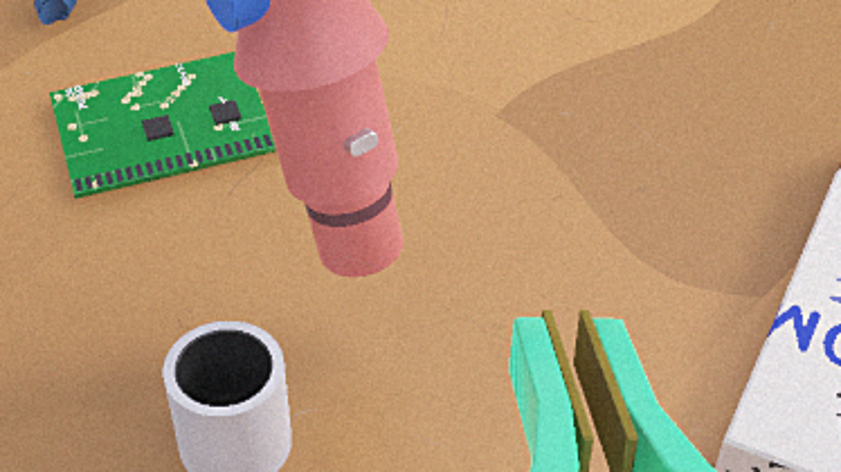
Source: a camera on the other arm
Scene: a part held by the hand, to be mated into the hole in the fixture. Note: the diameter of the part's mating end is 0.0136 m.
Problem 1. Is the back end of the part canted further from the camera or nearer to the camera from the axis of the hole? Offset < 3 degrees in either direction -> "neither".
Further

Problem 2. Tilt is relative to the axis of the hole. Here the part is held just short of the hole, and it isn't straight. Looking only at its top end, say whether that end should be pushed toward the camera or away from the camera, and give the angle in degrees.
Toward the camera, 9°

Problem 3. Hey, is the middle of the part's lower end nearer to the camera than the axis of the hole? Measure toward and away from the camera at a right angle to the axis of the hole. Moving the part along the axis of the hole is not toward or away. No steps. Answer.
No

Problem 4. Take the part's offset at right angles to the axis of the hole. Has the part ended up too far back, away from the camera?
Yes

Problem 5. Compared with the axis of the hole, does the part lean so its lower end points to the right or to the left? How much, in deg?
Right, 9 degrees

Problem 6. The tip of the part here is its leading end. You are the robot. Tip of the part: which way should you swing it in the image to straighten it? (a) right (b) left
b
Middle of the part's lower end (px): [362, 250]
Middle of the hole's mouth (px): [223, 367]
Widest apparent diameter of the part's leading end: 81 px
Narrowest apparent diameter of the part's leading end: 49 px
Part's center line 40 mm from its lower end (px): [307, 33]
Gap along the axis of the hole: 3.6 mm
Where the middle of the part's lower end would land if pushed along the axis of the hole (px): [362, 266]
